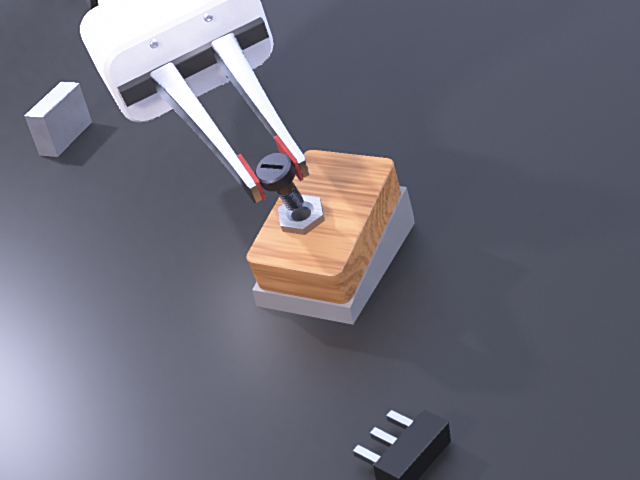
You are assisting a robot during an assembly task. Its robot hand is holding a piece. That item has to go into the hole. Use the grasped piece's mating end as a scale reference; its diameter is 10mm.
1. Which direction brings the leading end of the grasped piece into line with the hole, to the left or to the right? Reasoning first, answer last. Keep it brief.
Tip at (295, 203), hole at (300, 211)
Gap along the axis ≈ 6.1 mm
Pushed straight in, it lands at (298, 211)
Its miss has a component of 1.7 px to the left
Scale that way ≈ 1.94 px/mm
Offset = 1.7 / 1.94 = 0.9 mm
Answer: right

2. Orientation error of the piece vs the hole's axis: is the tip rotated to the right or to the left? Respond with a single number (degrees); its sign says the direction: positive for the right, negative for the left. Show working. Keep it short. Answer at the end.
Tip at (295, 203)
30 mm back along its center line: (272, 167)
If it were straight, that would be at (280, 161)
The difference has a component of 9.0 px to the left
At about 2.04 px/mm, that's 9.0 / 2.04 = 4.4 mm
Its back end leans asin(4.4 / 30) = 8° that way, so its tip points to the right
Answer: 8

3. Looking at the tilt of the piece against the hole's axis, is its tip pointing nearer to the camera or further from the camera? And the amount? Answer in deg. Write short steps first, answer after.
If it were straight, the piece would be seen about 47° from end-on
It's seen about 44° from end-on
Its back end leans 47 - 44 = 3° nearer to the camera, so its tip points further from the camera
Answer: further, 3°

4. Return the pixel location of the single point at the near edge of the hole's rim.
(302, 218)

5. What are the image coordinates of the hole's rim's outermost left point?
(290, 214)

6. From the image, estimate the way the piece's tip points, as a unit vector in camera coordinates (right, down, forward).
[0.36, 0.56, 0.75]

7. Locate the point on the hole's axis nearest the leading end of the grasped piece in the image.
(297, 203)
